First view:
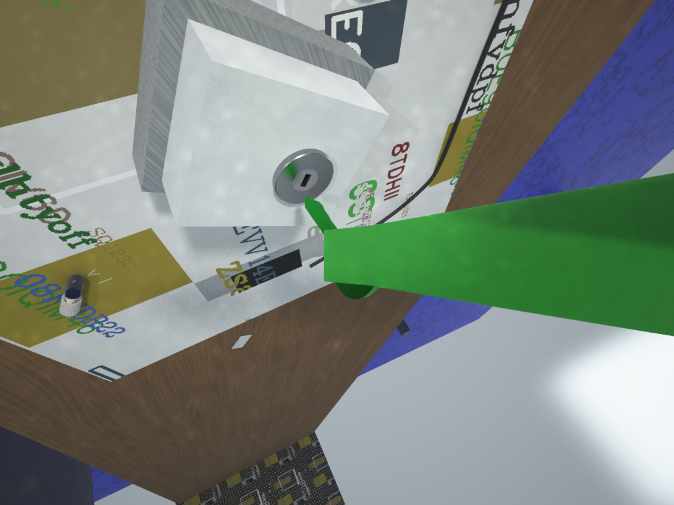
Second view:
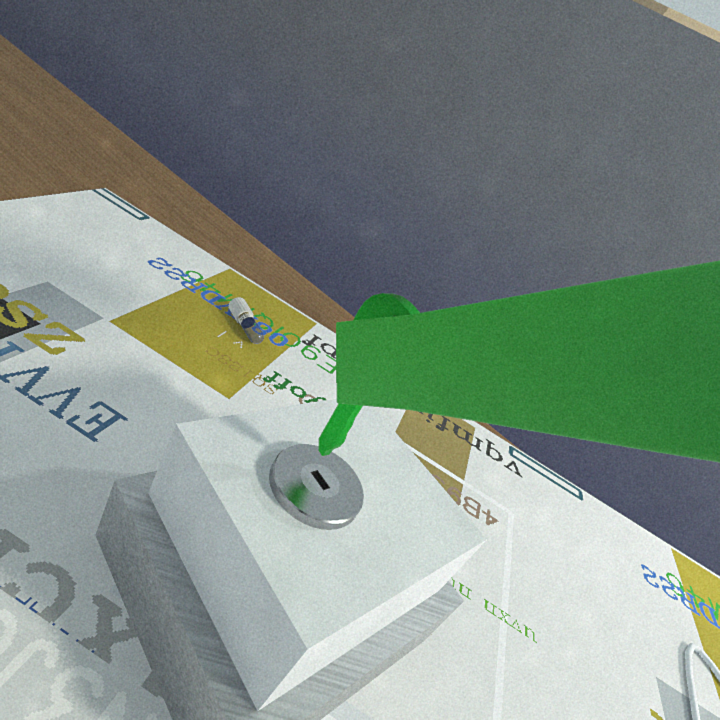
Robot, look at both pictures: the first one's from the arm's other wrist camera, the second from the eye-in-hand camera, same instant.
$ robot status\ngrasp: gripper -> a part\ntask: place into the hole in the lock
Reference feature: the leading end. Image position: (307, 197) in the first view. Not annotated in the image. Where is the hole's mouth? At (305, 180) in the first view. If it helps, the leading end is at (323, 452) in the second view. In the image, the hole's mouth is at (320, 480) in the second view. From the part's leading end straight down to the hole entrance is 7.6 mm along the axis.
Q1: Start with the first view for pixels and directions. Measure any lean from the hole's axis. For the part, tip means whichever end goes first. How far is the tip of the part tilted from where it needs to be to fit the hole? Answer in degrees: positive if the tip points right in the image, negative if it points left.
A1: -3°

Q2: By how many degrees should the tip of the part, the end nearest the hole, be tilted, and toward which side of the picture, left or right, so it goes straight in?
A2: 3° to the right

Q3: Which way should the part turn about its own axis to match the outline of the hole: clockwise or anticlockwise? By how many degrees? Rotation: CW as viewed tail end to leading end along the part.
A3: 5° anticlockwise

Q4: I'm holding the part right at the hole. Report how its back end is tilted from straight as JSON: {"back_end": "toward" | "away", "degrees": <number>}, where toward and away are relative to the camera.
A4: {"back_end": "away", "degrees": 2}

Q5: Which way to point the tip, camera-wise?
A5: Away from the camera.

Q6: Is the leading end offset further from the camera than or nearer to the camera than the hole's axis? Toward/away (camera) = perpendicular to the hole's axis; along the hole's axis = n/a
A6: Further

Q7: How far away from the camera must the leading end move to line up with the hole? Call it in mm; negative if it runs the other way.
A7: -2.5

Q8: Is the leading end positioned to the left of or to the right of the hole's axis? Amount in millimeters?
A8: 3.5 mm left

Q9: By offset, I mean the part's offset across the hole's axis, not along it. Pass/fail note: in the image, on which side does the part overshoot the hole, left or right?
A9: Left
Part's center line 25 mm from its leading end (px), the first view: (334, 235)
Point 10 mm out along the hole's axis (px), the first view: (314, 194)
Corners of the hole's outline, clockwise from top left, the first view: (305, 173), (311, 174), (305, 186), (299, 186)
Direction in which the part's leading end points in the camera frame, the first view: [-0.51, -0.73, 0.45]
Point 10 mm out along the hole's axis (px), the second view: (334, 458)
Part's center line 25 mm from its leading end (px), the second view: (358, 394)
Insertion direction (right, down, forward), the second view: [-0.45, 0.76, 0.47]
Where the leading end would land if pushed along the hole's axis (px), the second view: (313, 469)
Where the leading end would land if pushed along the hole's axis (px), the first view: (301, 187)
